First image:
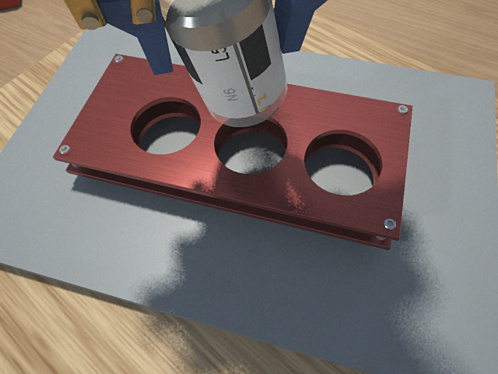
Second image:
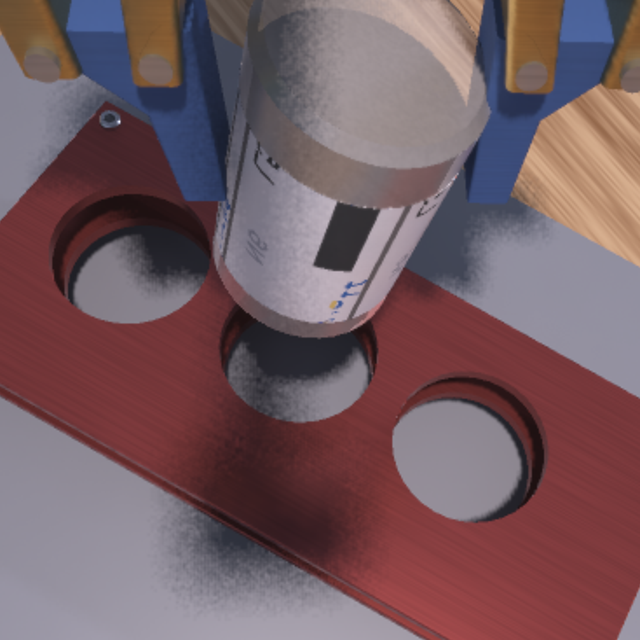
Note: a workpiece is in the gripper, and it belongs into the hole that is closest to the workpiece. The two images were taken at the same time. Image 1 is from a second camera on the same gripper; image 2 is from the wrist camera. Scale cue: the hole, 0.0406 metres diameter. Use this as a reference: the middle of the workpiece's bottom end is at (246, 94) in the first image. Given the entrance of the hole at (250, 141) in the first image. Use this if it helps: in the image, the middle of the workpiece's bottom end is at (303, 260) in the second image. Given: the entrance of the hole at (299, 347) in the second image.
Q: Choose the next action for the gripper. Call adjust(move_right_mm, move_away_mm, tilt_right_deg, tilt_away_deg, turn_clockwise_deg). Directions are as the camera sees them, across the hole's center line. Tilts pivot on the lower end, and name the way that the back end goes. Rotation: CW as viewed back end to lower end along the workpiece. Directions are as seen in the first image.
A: adjust(0.1, 1.3, 10, 2, 0)
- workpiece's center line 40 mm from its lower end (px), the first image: (222, 23)
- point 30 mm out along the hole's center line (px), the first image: (247, 105)
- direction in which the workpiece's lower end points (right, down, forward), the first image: [0.21, 0.41, 0.89]
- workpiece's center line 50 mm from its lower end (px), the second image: (365, 87)
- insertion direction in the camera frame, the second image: [-0.13, 0.29, 0.95]
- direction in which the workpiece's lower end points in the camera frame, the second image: [-0.30, 0.29, 0.91]
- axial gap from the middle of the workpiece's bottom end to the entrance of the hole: 39 mm
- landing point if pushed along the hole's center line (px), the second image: (301, 343)
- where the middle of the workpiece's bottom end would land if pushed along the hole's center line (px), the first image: (250, 143)
